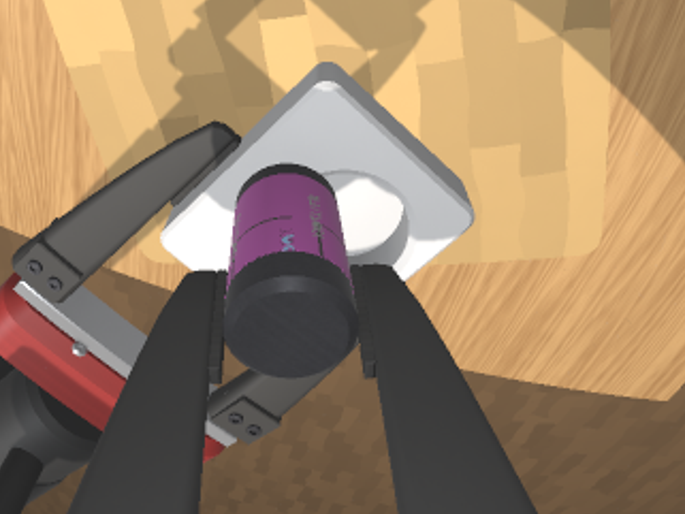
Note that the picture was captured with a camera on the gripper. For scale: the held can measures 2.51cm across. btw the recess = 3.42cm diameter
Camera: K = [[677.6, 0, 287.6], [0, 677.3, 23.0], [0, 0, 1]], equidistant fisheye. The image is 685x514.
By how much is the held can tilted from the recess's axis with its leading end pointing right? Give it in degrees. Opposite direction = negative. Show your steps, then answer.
Leading end at (286, 205)
50 mm back along its center line: (291, 330)
If it were straight, that would be at (269, 330)
The difference has a component of 21.9 px right
At about 5.44 px/mm, that's 21.9 / 5.44 = 4.0 mm
Its tail end leans asin(4.0 / 50) = 5° that way, so its leading end points left
=> -5
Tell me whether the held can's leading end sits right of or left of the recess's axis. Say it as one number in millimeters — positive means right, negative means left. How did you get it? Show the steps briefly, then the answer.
Leading end at (286, 205), recess at (343, 236)
Gap along the axis ≈ 1.0 mm
Pushed straight in, it lands at (286, 203)
Its miss has a component of 58.2 px left
Scale that way ≈ 3.96 px/mm
Offset = 58.2 / 3.96 = 14.7 mm
=> -14.7
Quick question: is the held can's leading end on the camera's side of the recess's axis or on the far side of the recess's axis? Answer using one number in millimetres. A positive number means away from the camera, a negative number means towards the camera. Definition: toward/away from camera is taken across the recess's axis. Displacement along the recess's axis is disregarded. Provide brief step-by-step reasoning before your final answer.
Leading end at (286, 205), recess at (343, 236)
Gap along the axis ≈ 1.0 mm
Pushed straight in, it lands at (286, 203)
Its miss has a component of 30.3 px towards the camera
Scale that way ≈ 3.39 px/mm
Offset = 30.3 / 3.39 = 8.9 mm
=> -8.9
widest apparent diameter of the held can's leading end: 84 px
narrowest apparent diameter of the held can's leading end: 73 px
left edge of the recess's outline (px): (276, 233)
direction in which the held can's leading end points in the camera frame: [-0.02, -0.22, 0.97]
